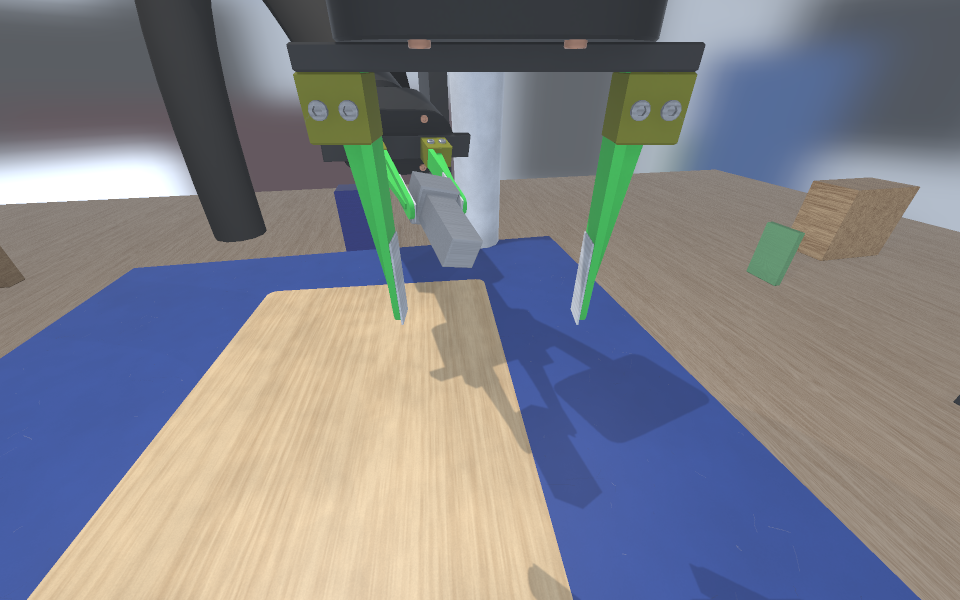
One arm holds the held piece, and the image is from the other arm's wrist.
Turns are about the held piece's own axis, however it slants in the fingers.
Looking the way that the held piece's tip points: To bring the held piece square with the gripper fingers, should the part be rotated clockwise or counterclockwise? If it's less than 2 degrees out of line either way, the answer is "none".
clockwise
